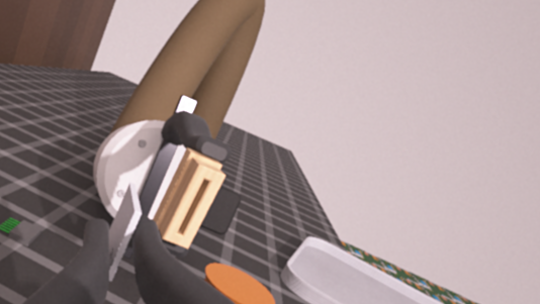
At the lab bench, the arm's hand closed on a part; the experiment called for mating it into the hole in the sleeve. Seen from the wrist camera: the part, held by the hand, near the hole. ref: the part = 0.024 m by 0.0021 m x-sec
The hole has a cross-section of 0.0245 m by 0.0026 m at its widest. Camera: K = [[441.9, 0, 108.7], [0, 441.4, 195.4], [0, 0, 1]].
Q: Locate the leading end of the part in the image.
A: (120, 212)
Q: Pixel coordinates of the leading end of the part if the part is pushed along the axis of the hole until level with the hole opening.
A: (119, 203)
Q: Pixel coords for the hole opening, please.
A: (193, 208)
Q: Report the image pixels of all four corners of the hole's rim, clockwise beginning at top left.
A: (204, 179), (210, 181), (182, 235), (177, 233)
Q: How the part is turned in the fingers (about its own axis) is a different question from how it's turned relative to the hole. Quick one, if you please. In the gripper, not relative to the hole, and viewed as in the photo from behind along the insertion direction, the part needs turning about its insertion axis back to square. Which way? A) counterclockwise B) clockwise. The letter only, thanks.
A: A
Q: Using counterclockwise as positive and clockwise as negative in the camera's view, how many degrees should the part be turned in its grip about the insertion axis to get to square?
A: +21°
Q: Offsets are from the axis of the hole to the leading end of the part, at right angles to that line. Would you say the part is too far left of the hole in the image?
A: Yes
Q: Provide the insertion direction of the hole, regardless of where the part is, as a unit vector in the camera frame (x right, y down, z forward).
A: [0.00, -0.30, 0.96]
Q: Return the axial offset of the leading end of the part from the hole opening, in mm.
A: 11 mm
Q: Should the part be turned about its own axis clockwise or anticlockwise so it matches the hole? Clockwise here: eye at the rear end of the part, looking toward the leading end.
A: clockwise
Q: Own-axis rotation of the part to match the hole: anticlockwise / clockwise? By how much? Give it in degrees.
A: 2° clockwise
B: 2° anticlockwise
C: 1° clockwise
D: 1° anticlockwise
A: A
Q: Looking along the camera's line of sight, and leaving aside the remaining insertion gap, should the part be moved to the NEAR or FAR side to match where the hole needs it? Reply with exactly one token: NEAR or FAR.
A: FAR
